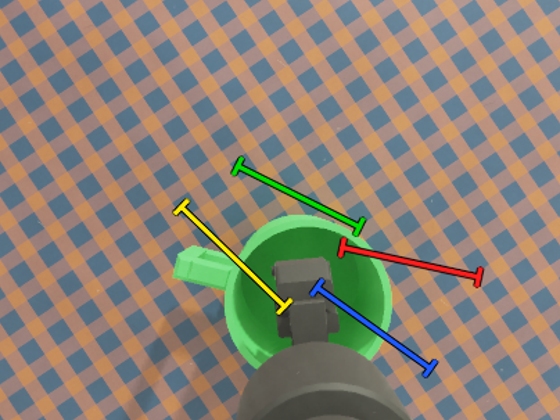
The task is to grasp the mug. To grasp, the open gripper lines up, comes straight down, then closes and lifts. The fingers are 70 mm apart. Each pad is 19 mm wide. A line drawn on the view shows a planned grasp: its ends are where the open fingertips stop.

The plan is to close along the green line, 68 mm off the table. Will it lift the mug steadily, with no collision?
No.
